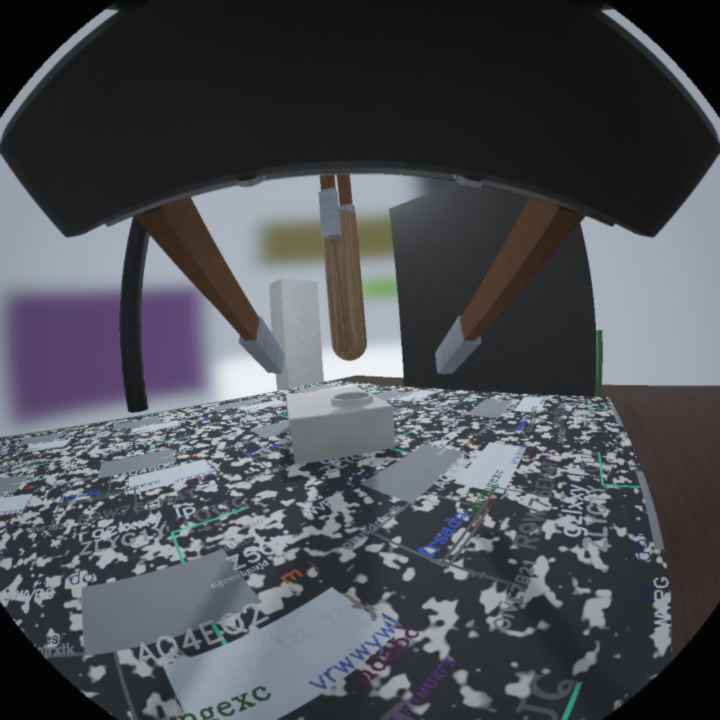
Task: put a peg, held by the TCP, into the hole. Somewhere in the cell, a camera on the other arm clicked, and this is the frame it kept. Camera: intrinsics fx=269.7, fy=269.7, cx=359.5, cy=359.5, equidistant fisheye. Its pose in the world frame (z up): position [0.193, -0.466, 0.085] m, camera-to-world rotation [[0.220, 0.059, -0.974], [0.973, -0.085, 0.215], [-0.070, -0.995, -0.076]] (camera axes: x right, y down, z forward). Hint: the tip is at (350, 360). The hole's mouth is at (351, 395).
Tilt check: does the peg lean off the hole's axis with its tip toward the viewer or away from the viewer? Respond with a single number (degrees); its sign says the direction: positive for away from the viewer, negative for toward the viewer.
3

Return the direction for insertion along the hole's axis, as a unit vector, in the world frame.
[0.00, 0.00, -1.00]

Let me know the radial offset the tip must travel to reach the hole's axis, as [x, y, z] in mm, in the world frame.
[1.4, -1.8, 0.0]

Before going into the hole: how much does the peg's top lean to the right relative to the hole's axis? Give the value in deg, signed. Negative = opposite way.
-1

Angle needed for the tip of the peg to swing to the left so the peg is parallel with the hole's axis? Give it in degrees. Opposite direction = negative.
1

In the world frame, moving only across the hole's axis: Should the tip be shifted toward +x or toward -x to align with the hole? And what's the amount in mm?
Unclear from this view: probably between 2 mm -x and 11 mm +x. A closer look or another angle would help.

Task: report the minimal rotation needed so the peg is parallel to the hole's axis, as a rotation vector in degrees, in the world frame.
[-2, -3, 0]

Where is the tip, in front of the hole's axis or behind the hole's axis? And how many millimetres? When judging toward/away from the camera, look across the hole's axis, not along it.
Hard to tell from this view: somewhere between 5 mm in front and 12 mm behind. A closer look or another angle would help.

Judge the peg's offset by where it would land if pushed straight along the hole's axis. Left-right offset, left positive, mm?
-1 mm

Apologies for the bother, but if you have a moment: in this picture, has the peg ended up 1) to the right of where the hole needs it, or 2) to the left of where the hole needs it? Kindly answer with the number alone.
1

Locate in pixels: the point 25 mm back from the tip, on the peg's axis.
(348, 330)

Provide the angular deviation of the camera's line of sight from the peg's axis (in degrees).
82

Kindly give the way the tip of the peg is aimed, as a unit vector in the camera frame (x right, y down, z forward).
[0.09, 0.99, 0.14]

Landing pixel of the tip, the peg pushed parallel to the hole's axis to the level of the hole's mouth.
(353, 394)

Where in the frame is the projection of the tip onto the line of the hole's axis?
(349, 361)

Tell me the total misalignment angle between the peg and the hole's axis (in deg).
4
